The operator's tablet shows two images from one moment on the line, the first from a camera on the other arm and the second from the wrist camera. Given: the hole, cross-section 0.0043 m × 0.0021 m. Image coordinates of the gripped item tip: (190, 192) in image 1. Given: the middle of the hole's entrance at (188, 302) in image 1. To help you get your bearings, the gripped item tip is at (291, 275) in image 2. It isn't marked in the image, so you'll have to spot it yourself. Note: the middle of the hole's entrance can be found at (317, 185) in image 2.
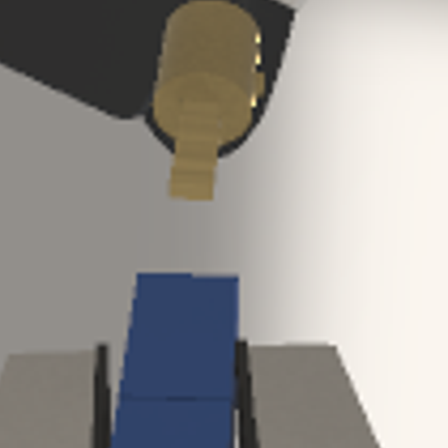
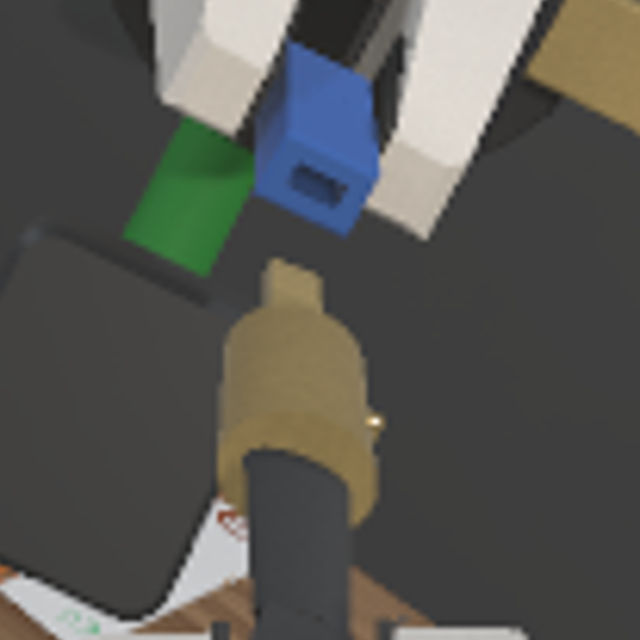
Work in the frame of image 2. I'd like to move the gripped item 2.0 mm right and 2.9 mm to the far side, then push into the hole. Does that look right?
No. That move goes the wrong way. Turn the gripped item 4° clockwise, as seen from its rear end. Move the gripped item 2.0 mm right and 2.9 mm to the near side. Then slide it straight in.
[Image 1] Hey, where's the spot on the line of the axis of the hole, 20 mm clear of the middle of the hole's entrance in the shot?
(202, 166)
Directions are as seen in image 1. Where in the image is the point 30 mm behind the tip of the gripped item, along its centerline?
(213, 27)
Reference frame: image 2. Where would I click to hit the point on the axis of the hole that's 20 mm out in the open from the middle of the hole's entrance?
(321, 292)
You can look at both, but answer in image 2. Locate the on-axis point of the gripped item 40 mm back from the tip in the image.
(299, 585)
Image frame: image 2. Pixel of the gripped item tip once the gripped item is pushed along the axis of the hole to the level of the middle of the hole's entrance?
(291, 223)
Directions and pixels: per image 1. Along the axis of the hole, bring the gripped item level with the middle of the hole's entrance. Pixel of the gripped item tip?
(182, 263)
